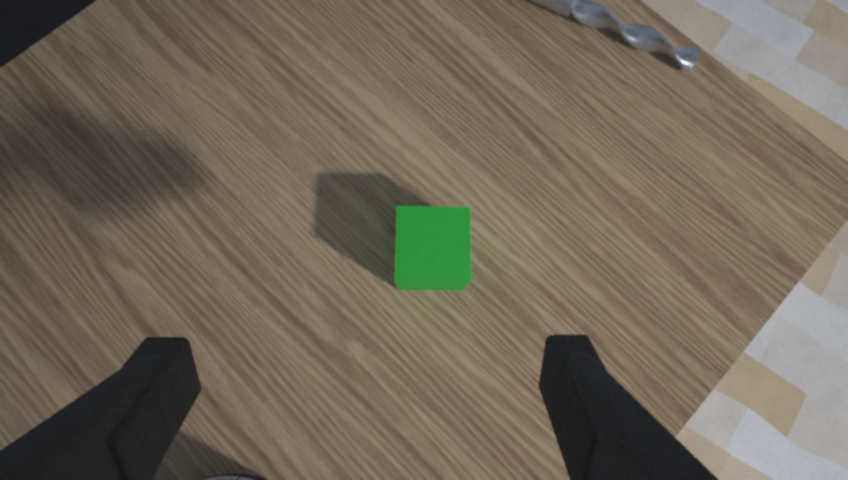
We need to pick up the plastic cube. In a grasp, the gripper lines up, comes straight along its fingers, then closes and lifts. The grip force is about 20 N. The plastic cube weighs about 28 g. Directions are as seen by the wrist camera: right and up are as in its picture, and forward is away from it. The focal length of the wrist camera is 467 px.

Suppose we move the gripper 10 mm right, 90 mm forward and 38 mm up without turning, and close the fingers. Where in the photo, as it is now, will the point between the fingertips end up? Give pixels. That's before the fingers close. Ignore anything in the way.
[418, 219]

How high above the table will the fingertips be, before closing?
28 mm

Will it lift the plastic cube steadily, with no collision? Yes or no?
Yes
